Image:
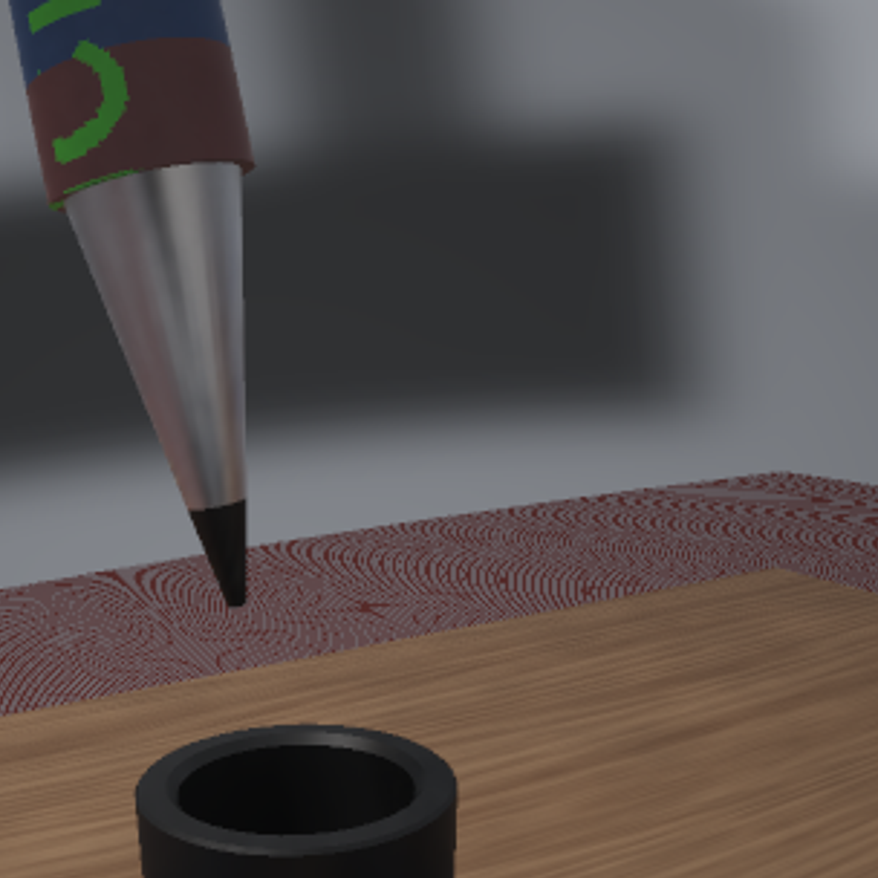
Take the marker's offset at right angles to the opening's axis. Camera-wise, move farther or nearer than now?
Nearer
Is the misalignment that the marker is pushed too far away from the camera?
Yes
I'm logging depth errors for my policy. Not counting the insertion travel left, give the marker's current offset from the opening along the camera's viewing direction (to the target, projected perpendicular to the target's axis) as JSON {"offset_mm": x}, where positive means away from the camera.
{"offset_mm": 1.8}
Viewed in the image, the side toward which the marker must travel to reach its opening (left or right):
Right
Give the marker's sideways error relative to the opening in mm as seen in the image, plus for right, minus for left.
-4.4 mm
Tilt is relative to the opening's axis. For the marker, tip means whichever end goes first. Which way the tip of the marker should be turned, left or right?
It should be turned to the left.
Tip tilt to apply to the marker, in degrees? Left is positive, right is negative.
+8°
